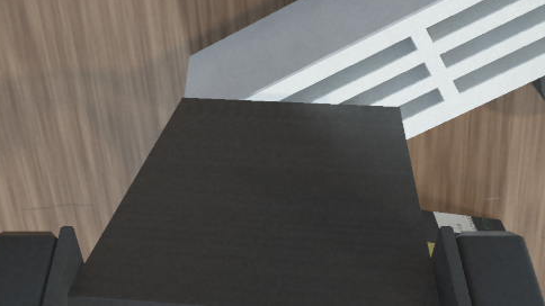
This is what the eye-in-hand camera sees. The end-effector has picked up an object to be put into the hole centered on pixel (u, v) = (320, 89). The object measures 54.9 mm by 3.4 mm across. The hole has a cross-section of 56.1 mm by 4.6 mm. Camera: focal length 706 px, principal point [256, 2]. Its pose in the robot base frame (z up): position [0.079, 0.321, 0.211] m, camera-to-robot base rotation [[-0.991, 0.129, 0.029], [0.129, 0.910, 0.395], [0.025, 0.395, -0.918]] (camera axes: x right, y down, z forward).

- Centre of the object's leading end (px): [289, 107]
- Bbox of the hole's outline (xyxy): [226, 36, 417, 139]
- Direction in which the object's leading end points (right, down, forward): [0.12, -0.24, 0.96]
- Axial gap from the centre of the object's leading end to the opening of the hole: 1.3 cm
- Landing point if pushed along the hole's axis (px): [285, 81]
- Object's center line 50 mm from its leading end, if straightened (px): [306, 249]
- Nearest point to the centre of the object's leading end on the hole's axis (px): [325, 115]
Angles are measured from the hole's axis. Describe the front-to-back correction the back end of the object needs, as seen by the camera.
Leaning away from the camera
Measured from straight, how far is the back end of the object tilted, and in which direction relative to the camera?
10°, toward the camera
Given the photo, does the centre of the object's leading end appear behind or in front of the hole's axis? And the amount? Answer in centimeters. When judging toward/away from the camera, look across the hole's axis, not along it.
In front, 0.4 cm
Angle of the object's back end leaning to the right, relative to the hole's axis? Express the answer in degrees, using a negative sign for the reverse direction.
-6
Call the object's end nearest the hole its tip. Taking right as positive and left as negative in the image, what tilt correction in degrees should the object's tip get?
-6°
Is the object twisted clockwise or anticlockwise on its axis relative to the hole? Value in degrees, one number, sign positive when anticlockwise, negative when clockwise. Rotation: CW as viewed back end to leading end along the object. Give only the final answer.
-29
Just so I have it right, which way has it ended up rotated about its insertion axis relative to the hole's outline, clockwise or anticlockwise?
Clockwise
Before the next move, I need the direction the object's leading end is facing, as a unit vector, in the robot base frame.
[-0.12, 0.18, -0.98]
